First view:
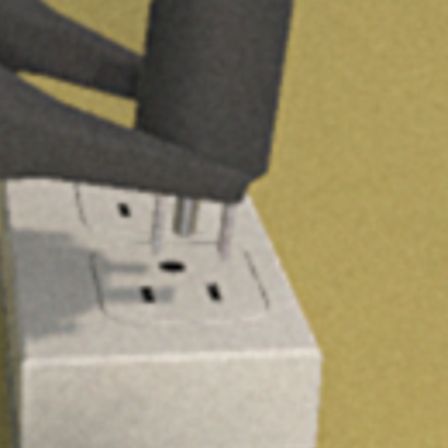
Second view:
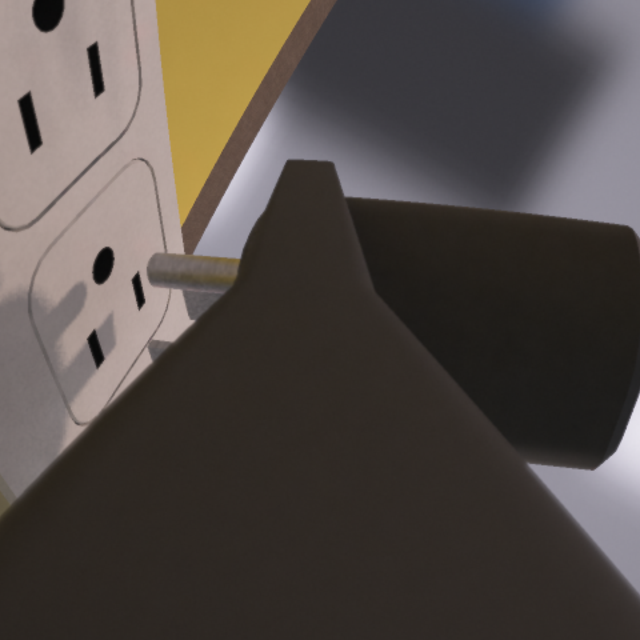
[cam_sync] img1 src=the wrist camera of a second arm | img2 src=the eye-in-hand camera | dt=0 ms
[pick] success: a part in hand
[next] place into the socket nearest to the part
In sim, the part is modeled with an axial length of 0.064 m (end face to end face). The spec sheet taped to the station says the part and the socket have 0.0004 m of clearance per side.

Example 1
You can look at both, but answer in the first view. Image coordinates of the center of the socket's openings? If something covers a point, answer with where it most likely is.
[176, 280]
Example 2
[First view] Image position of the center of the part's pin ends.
[186, 243]
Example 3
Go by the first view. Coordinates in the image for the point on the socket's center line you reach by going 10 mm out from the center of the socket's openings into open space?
[178, 233]
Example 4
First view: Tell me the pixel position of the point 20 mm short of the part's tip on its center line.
[200, 142]
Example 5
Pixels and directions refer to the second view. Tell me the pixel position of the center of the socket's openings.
[111, 295]
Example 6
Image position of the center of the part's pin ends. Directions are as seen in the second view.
[162, 302]
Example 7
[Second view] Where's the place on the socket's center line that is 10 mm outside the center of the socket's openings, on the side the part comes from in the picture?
[170, 313]
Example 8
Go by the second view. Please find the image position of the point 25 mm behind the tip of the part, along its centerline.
[333, 320]
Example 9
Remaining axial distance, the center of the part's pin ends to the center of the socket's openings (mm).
7.8 mm
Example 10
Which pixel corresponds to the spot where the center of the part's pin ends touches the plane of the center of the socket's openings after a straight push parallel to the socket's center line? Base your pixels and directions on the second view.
[116, 288]
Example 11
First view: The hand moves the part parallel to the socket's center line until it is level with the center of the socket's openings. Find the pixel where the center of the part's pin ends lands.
[184, 280]
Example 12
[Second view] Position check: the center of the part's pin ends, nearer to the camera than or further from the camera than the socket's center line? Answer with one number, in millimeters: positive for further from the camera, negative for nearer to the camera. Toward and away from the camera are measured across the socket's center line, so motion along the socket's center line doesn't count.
+0.9
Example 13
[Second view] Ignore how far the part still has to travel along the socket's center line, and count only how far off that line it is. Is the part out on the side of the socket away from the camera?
Yes
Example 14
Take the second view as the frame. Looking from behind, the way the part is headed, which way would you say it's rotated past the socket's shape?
Clockwise.
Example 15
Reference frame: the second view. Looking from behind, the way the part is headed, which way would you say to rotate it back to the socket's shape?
Counterclockwise.
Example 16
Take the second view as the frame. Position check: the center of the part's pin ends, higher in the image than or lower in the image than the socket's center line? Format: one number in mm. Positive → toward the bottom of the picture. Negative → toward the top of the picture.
-1.2
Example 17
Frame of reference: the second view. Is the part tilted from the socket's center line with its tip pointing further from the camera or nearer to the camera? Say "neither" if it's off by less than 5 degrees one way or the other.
neither
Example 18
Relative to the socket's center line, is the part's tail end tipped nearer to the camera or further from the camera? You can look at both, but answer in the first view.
Further
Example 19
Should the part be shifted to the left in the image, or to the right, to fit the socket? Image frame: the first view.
It should be shifted to the left.
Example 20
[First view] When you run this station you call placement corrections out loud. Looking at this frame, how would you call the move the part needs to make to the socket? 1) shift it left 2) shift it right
1
